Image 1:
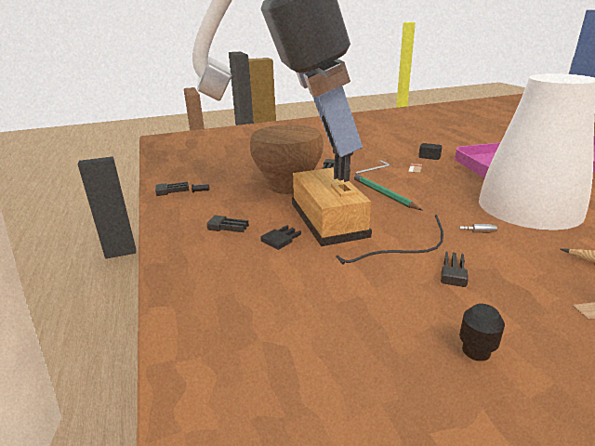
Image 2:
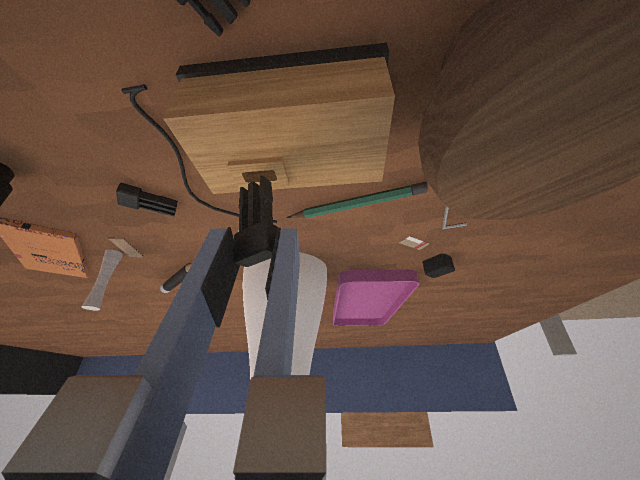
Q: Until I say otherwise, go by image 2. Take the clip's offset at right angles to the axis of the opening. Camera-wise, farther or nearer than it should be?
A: Nearer

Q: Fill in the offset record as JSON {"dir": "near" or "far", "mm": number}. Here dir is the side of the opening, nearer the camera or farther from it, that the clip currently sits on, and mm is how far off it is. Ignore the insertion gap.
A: {"dir": "near", "mm": 3}

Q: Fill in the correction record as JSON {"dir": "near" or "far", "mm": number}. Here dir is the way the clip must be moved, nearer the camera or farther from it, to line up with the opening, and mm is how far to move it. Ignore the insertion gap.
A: {"dir": "far", "mm": 3}

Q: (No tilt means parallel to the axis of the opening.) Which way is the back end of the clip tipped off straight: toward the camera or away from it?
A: The back end is tipped away from the camera.

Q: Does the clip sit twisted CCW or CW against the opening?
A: It sits twisted 26° CCW.

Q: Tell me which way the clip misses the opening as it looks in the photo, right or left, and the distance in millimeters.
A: Left, 2 millimeters

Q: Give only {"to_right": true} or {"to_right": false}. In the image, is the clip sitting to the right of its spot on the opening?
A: {"to_right": false}

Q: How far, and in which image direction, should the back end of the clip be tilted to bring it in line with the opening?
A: 7° to the left

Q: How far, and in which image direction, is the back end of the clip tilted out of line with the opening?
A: 7° to the right

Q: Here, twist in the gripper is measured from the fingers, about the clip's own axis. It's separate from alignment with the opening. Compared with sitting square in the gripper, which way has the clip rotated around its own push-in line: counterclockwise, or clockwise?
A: It has rotated counterclockwise, by 32 degrees.
